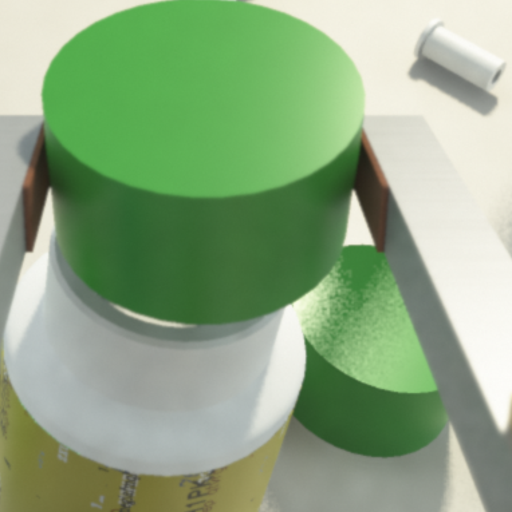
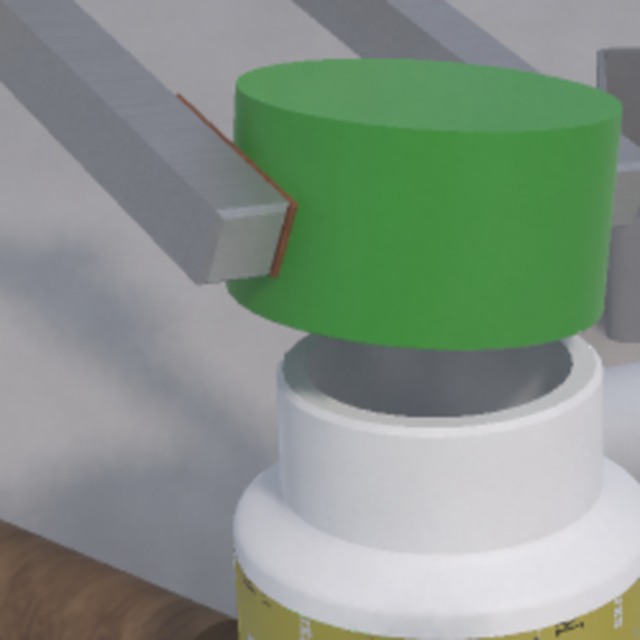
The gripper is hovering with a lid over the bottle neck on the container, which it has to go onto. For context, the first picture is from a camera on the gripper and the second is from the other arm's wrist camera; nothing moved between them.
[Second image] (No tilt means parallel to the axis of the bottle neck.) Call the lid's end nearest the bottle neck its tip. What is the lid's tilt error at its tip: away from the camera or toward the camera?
The tip is off by 5.8° toward the camera.
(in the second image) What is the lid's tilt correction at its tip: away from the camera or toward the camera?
The tip needs 5.8° away from the camera.
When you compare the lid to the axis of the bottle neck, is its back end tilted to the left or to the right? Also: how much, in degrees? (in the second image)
5.5° right
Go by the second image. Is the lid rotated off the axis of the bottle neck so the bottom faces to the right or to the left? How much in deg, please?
5.5° left
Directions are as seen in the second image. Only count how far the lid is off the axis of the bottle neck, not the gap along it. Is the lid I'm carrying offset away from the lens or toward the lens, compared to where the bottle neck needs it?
It's offset toward the lens.
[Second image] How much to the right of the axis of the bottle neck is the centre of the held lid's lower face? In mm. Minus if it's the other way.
-3.2
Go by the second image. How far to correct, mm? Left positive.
-3.2 mm
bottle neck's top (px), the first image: (173, 248)
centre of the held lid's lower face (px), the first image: (200, 211)
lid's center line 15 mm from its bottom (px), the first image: (201, 147)
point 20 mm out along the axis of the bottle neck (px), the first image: (189, 166)
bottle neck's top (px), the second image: (437, 362)
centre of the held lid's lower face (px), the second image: (413, 294)
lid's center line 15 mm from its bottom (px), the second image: (420, 188)
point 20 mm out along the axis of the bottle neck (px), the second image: (434, 226)
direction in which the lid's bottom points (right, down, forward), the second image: [-0.05, 0.97, 0.26]
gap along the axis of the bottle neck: 10.7 mm
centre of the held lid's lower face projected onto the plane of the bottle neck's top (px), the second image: (415, 366)
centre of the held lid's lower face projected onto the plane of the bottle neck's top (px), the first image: (191, 253)
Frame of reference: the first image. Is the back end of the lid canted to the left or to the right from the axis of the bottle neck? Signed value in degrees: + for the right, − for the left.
-7.7
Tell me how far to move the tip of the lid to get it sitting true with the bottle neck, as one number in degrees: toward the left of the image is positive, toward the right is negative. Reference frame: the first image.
7.7°
